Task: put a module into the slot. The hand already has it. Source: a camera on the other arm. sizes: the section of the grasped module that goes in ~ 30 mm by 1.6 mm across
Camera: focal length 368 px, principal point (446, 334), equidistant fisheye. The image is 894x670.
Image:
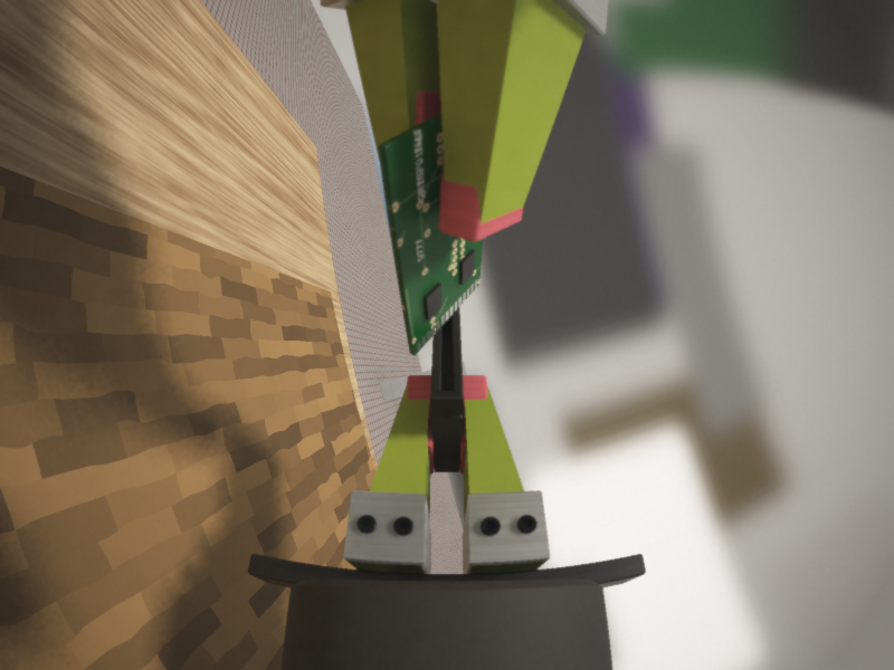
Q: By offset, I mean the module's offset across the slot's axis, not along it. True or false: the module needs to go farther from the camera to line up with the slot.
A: False
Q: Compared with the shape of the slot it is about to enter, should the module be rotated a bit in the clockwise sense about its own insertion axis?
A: No
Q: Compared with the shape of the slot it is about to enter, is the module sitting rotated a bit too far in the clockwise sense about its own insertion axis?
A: Yes
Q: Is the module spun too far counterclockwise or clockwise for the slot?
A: Clockwise
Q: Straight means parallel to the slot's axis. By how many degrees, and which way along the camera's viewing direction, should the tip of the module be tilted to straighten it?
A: 13.5° toward the camera
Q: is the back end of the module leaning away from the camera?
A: no
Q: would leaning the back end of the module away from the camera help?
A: yes
